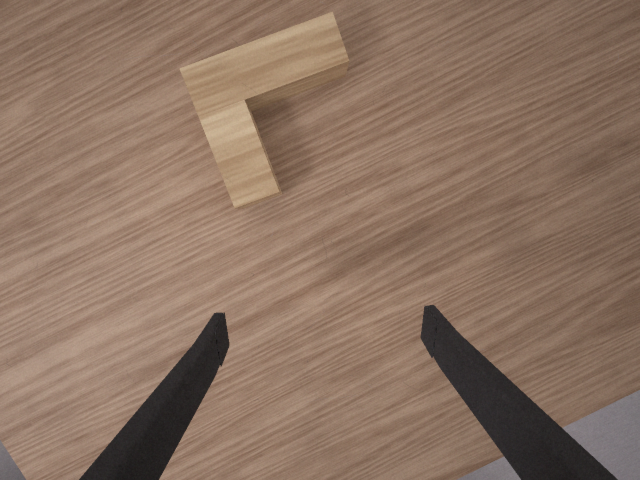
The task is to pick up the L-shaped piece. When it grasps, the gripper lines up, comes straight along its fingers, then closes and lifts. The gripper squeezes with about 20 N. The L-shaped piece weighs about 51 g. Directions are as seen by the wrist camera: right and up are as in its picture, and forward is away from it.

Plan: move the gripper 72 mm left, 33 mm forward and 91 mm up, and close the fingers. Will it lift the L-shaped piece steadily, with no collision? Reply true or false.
true
